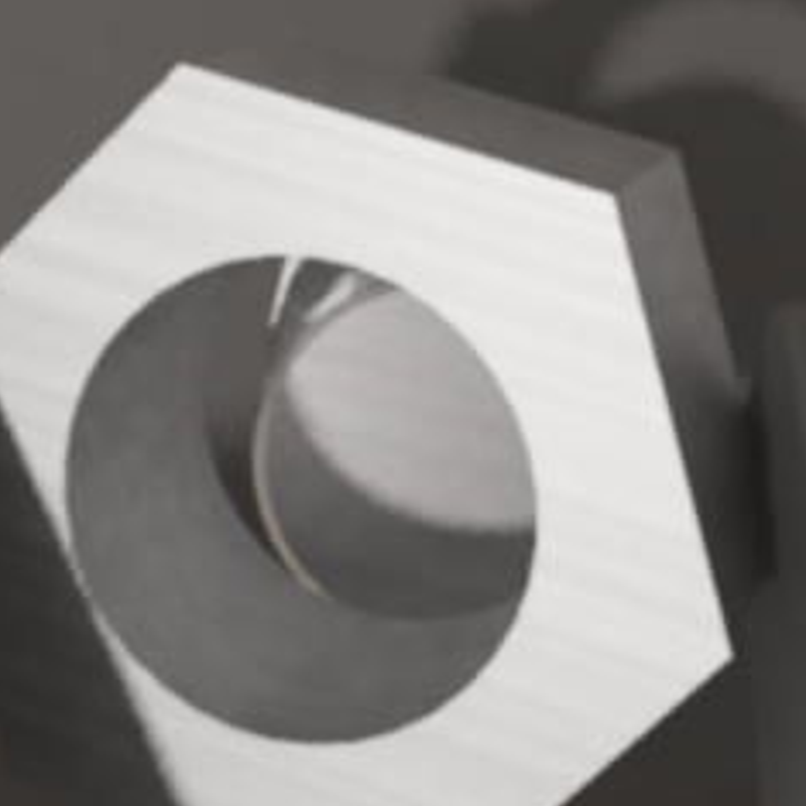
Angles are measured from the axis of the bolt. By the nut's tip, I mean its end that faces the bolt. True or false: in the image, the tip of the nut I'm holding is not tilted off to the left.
True
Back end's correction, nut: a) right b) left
a
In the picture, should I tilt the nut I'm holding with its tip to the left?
Yes
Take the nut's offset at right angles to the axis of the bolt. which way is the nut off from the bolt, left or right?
left
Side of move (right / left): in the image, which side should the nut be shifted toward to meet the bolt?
Right
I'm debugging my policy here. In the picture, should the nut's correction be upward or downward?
Downward
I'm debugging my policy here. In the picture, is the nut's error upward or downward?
Upward
